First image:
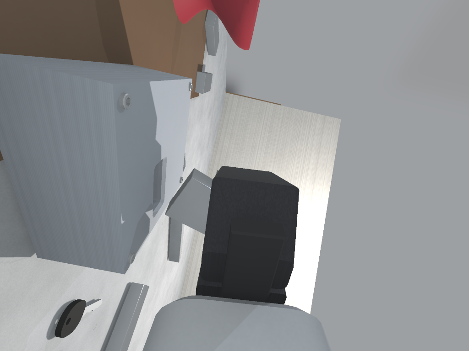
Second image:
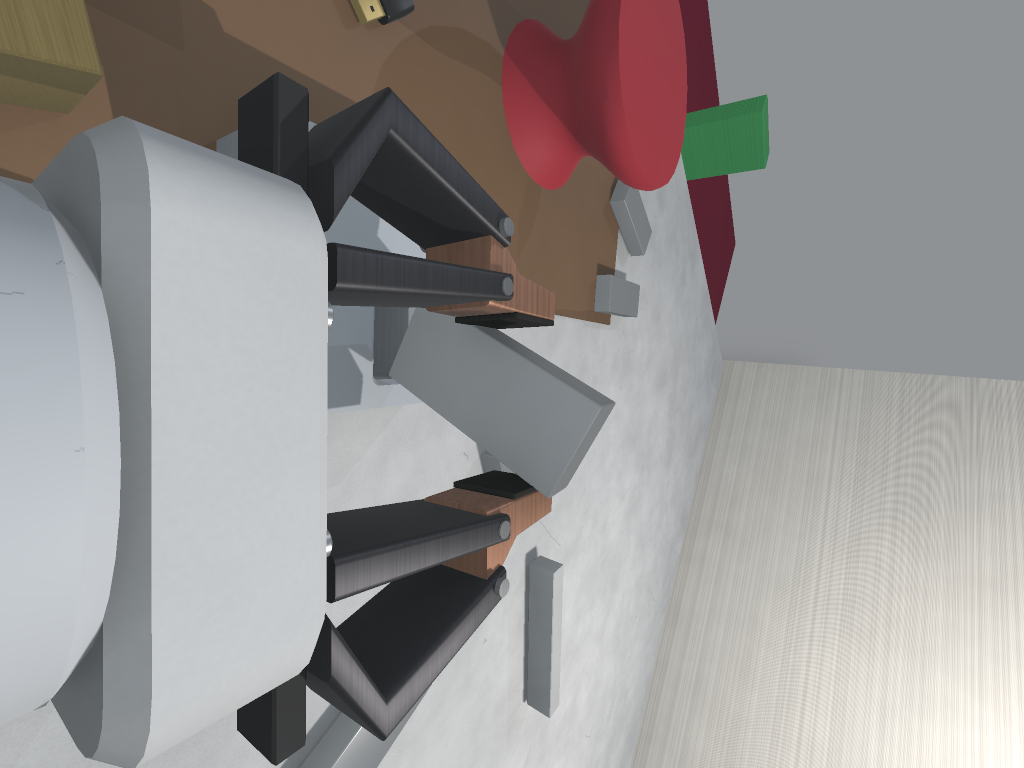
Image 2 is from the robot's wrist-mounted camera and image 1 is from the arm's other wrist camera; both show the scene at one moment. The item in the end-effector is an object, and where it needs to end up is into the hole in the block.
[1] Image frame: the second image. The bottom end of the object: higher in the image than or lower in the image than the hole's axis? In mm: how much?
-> higher, 0.1 mm
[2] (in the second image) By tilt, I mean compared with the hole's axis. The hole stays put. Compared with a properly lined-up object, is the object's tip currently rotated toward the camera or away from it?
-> The tip is rotated 7° toward the camera.
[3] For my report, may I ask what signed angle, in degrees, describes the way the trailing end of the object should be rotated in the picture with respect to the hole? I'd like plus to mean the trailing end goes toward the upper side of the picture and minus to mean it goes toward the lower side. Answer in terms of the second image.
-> +25°
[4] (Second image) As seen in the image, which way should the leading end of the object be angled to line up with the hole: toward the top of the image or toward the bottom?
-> bottom
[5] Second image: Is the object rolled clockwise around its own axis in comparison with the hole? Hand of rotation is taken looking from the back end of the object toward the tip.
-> yes
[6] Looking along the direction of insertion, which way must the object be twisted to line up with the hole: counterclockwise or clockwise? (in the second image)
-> counterclockwise
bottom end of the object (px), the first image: (179, 191)
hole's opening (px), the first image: (159, 187)
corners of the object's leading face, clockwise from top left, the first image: (194, 167), (191, 178), (164, 215), (169, 202)
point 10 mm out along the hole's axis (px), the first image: (175, 190)
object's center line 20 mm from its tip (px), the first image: (206, 205)
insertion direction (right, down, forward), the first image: [-0.98, -0.21, -0.04]
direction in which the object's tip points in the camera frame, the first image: [-0.80, -0.51, -0.31]
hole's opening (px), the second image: (395, 335)
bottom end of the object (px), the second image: (418, 336)
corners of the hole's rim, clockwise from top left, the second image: (378, 287), (412, 292), (410, 378), (376, 380)
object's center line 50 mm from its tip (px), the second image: (525, 410)
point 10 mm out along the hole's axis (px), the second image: (413, 336)
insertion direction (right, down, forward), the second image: [-0.81, -0.11, 0.58]
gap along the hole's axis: 12.6 mm
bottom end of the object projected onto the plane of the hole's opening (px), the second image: (395, 334)
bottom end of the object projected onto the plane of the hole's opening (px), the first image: (159, 186)
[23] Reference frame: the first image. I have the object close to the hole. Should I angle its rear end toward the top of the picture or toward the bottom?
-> Top
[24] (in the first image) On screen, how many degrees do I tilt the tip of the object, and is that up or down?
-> 17°, down
